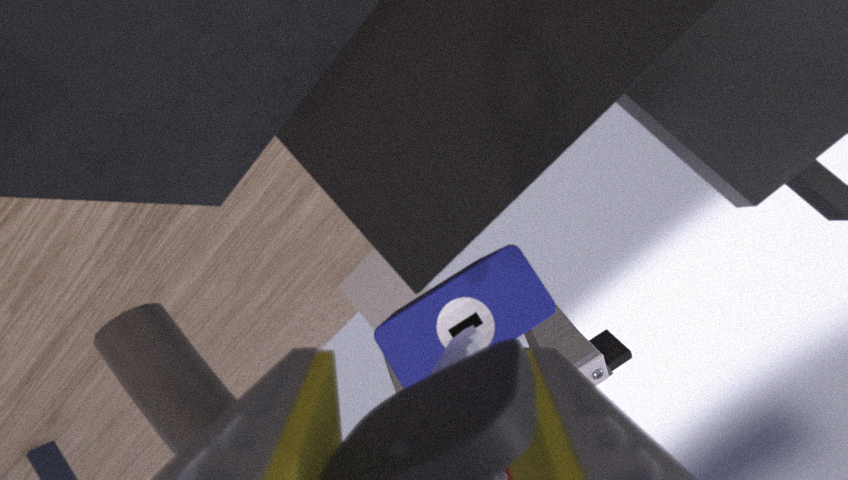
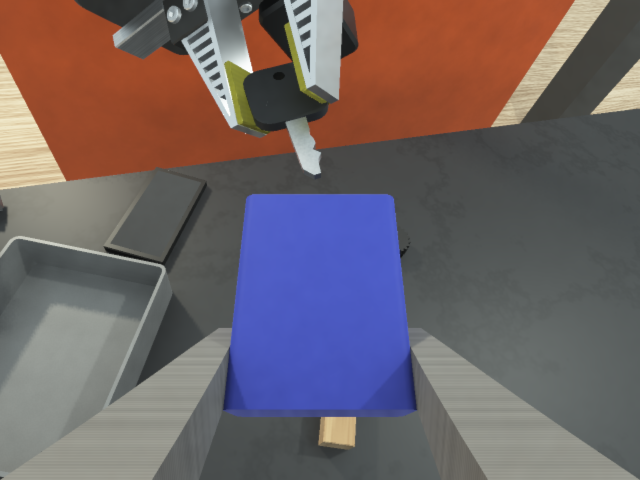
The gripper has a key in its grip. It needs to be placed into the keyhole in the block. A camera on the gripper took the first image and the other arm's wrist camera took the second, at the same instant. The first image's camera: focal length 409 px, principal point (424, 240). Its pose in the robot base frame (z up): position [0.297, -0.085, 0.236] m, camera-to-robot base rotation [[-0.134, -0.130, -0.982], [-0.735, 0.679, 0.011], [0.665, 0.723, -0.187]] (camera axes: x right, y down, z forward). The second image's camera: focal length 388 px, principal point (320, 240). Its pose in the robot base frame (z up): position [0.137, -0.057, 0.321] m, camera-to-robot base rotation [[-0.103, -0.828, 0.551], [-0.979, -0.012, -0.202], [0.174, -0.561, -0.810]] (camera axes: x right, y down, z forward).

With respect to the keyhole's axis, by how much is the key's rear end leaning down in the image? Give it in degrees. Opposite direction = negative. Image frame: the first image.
10
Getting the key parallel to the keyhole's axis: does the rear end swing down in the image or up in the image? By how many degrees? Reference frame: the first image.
10 deg up
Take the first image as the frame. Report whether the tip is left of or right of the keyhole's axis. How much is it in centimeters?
0.0 cm
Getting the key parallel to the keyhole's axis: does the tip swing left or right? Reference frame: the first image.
left
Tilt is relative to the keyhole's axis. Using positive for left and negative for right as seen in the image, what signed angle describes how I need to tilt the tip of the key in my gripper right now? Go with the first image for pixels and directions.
15°
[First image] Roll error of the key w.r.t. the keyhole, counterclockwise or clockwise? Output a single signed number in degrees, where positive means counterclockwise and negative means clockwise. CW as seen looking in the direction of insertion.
-2
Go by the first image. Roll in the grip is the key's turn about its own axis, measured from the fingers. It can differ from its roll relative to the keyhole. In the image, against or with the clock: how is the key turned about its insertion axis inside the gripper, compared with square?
against the clock
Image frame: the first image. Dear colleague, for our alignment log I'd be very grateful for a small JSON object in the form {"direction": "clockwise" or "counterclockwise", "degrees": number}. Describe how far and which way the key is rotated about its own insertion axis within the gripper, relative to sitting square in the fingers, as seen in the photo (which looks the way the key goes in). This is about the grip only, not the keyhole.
{"direction": "counterclockwise", "degrees": 31}
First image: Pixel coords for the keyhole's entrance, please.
(465, 326)
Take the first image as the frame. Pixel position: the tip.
(471, 332)
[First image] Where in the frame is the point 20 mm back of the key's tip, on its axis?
(452, 372)
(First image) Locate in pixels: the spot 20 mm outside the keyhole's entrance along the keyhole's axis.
(477, 338)
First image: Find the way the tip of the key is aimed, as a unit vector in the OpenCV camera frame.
[0.25, -0.07, 0.96]
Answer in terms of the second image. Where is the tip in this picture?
(317, 176)
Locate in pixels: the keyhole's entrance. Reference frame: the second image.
(317, 210)
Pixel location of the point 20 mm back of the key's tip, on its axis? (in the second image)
(298, 127)
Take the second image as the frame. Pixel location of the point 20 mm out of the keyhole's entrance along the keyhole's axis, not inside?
(317, 155)
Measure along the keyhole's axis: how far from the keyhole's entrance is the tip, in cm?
1.2 cm
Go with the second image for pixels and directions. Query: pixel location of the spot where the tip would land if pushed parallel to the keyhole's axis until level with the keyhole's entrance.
(317, 211)
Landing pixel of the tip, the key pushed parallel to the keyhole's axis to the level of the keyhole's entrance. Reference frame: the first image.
(465, 326)
